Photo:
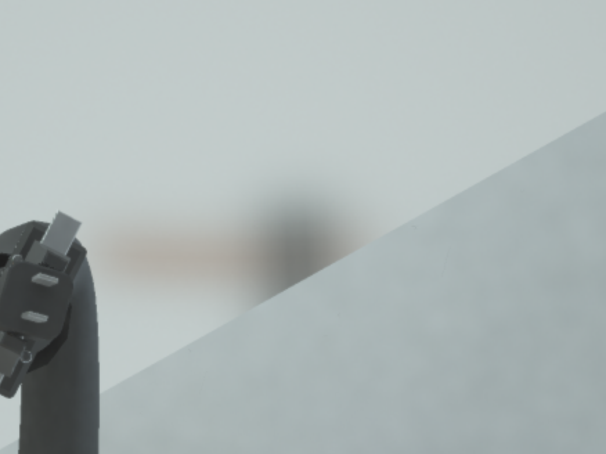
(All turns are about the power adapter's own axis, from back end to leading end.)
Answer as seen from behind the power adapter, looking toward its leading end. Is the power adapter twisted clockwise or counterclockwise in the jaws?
clockwise

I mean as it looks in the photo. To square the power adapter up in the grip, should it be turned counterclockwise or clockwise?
clockwise

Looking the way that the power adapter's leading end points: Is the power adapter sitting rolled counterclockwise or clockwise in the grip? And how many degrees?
11° clockwise
